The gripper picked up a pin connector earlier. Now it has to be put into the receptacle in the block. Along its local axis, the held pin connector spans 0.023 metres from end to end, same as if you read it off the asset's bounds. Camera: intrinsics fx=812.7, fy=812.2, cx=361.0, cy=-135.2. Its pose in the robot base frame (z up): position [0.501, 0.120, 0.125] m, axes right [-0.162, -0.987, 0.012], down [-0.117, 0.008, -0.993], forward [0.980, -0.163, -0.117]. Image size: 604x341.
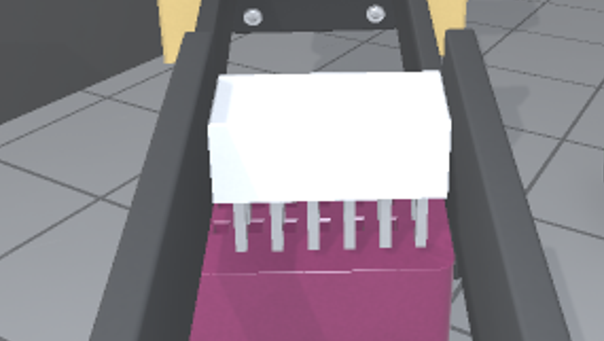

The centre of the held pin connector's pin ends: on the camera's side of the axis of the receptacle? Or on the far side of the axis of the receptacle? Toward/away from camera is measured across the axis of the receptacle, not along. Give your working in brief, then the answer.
Leading end at (331, 231), receptacle at (305, 212)
Gap along the axis ≈ 2.6 mm
Pushed straight in, it lands at (331, 245)
Its miss has a component of 33.4 px towards the camera
Scale that way ≈ 5.07 px/mm
Offset = 33.4 / 5.07 = 6.6 mm
=> camera's side
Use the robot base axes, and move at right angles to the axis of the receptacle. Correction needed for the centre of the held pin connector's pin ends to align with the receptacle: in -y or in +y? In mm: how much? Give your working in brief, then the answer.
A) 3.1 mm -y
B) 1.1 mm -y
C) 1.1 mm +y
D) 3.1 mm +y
Move right ≈ -3.8 mm, along [-0.10, -0.99, 0.01]
Move away from the camera ≈ 6.6 mm, along [0.97, -0.10, 0.23]
y: -3.8 × -0.99 + 6.6 × -0.1 = 3.1 mm
=> D
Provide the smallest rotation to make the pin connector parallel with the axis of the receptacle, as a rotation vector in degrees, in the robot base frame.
[0, 0, 0]
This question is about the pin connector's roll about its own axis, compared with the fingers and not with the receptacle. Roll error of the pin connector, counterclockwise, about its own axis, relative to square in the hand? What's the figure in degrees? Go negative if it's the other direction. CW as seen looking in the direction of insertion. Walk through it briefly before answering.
Across its leading end, its midline runs from (238, 233) to (423, 228)
Square in the fingers, that would run from (238, 233) to (423, 228)
So it's rolled about 0°
=> 0
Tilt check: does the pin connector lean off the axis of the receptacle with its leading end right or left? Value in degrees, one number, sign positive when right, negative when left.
0
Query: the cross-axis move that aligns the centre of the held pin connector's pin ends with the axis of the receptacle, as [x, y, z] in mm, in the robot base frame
[6.8, 3.1, 1.5]
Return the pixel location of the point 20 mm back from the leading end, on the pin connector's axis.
(330, 117)
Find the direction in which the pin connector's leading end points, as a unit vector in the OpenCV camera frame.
[0.00, 0.94, 0.35]
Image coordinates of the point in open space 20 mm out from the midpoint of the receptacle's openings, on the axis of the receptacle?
(304, 104)
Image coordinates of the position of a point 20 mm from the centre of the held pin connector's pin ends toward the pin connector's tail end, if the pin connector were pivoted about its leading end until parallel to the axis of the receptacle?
(331, 116)
